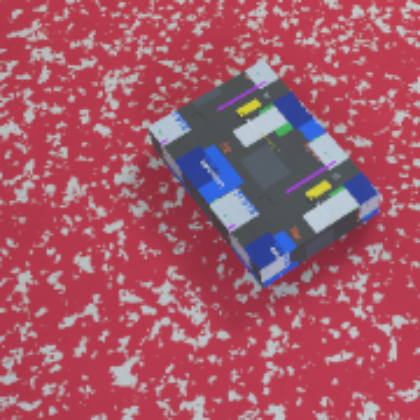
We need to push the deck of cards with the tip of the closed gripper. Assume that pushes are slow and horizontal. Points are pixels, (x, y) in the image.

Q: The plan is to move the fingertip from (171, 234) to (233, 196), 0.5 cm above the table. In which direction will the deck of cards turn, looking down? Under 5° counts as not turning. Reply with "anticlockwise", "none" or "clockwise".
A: none
